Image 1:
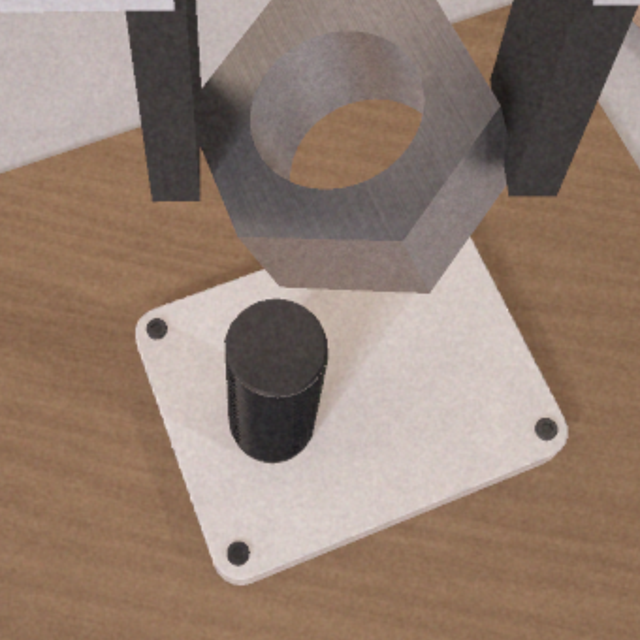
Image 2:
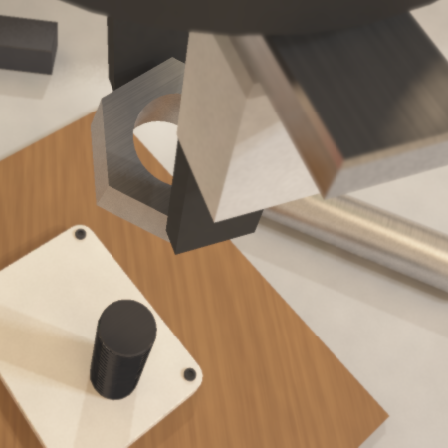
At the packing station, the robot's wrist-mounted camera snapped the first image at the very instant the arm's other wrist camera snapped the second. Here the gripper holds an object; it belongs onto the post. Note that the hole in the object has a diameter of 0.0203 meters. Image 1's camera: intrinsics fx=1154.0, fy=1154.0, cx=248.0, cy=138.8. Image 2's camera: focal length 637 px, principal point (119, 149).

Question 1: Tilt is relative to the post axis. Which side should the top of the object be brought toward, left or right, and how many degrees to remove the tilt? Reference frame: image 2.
Left, 9°
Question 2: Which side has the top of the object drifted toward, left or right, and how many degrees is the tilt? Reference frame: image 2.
Right, 9°
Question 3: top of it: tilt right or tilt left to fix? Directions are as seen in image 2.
left
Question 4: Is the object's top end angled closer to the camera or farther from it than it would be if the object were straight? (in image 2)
It's angled closer to the camera.
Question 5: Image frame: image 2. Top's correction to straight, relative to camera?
15° away from the camera.
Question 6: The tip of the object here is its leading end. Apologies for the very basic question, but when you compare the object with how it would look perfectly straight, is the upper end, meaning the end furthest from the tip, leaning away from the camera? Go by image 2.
No
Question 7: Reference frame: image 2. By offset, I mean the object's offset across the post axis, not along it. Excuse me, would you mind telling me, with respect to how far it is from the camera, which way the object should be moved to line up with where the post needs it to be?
Nearer the camera
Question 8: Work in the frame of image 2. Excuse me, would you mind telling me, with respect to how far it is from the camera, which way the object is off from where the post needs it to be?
Too far from the camera
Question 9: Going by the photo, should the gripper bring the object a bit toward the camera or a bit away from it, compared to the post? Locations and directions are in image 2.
A bit toward the camera, 10 mm.
